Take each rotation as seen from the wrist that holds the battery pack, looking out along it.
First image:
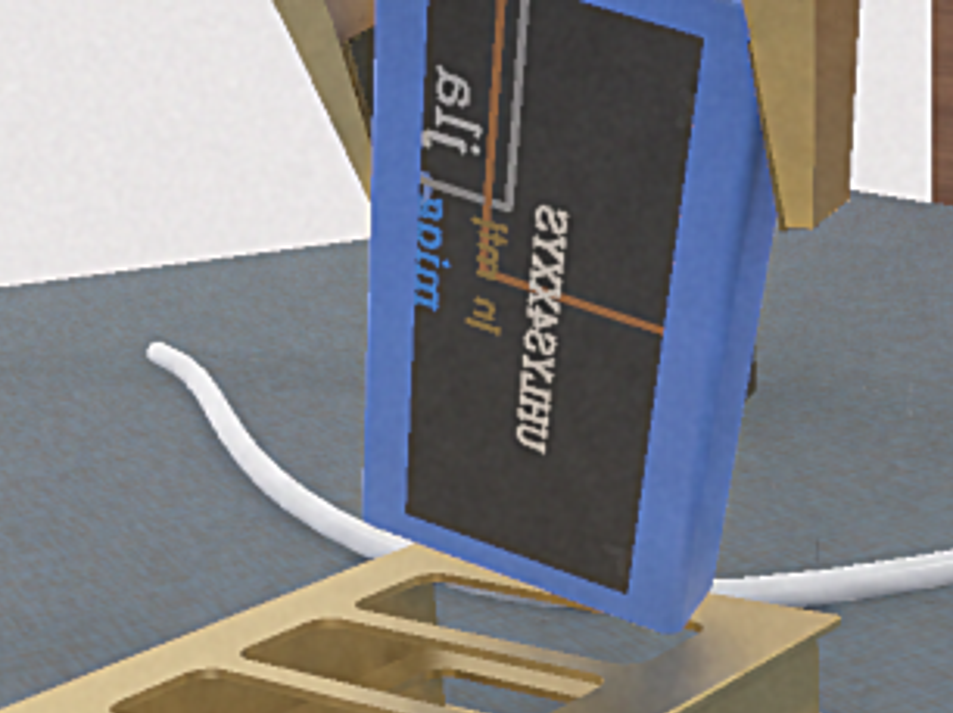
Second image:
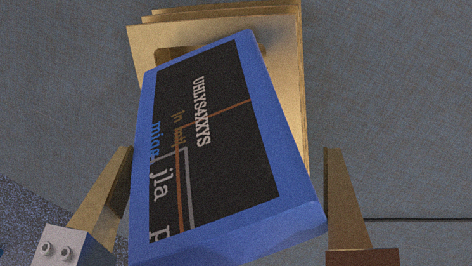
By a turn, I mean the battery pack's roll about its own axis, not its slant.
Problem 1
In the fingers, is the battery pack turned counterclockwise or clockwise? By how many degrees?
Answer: 11° counterclockwise
